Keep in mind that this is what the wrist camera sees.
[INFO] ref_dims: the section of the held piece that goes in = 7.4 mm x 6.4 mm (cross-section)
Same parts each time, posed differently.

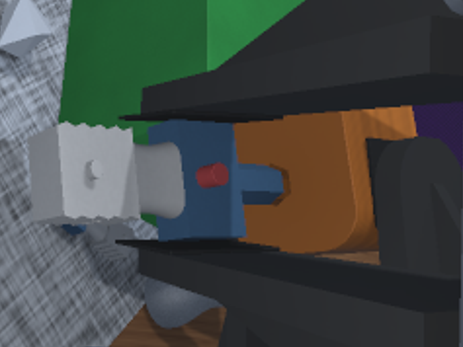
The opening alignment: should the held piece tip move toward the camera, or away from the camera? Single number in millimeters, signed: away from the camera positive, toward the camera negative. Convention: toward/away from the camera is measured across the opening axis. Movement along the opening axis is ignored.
0.0

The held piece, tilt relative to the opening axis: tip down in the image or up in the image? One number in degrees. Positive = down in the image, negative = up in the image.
0

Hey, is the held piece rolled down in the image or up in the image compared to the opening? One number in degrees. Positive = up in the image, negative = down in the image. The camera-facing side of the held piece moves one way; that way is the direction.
0
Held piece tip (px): x=268, y=184
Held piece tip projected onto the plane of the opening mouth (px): x=272, y=185

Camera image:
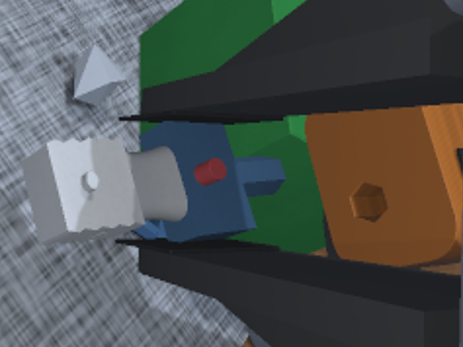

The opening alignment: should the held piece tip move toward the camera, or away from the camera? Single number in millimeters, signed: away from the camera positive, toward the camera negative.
-2.5

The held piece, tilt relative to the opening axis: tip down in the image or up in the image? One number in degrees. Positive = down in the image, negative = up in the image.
-3

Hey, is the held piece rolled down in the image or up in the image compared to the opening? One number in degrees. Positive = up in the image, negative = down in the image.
2
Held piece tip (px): x=269, y=174
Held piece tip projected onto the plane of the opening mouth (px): x=355, y=173
